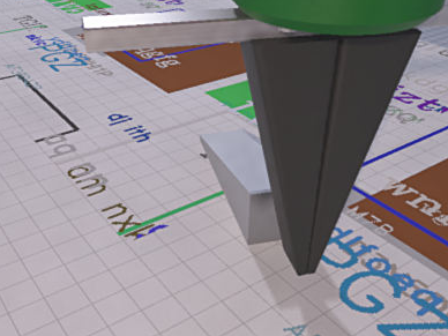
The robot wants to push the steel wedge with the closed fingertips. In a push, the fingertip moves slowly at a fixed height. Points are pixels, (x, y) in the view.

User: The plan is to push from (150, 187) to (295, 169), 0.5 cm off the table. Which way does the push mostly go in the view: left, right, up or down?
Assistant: right

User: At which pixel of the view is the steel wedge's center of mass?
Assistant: (252, 179)

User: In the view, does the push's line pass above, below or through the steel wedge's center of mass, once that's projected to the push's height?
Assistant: Above it

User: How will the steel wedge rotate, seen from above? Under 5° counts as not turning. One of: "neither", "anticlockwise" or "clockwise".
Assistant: clockwise
